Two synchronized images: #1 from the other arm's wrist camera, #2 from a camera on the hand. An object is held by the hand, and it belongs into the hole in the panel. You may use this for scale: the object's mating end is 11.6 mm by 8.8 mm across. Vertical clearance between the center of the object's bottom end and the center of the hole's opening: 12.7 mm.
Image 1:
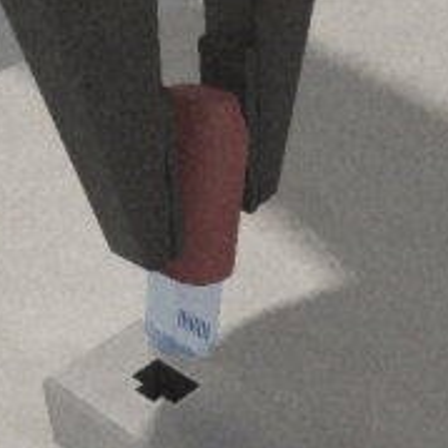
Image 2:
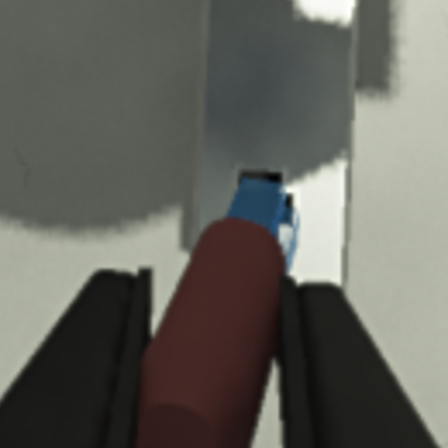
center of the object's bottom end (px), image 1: (179, 341)
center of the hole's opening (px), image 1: (165, 380)
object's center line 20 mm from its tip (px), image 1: (188, 239)
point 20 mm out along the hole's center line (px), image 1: (156, 297)
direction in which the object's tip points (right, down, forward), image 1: [-0.08, 0.89, 0.45]
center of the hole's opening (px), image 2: (258, 207)
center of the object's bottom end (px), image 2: (262, 218)
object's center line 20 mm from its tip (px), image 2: (232, 302)
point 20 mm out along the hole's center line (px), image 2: (262, 283)
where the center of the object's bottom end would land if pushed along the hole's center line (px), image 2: (260, 176)
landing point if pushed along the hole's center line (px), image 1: (184, 393)

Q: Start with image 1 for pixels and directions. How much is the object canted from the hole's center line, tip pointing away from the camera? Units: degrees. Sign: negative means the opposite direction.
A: -9

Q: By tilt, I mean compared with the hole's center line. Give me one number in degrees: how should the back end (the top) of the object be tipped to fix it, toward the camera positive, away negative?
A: +9°

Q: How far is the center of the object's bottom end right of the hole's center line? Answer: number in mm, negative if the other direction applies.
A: 3.3

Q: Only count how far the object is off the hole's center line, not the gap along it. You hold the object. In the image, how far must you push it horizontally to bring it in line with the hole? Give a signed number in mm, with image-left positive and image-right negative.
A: +3.3 mm

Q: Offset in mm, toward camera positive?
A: 3.9 mm

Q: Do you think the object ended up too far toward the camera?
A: Yes

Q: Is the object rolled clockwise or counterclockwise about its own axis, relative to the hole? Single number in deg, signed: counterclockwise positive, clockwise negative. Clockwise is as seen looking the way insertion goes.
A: 1

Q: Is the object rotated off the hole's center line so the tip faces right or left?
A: left

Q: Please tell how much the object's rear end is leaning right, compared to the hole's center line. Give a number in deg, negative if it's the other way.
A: 9

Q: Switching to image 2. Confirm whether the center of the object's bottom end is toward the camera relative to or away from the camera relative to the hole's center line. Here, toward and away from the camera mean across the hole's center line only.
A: toward

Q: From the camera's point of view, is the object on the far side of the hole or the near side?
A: The near side
